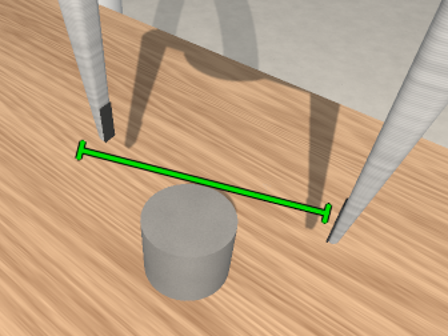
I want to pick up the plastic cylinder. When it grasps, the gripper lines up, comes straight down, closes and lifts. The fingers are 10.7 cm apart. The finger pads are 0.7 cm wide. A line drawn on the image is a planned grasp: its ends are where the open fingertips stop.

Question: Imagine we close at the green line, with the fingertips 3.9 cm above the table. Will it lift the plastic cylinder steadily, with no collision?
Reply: No.
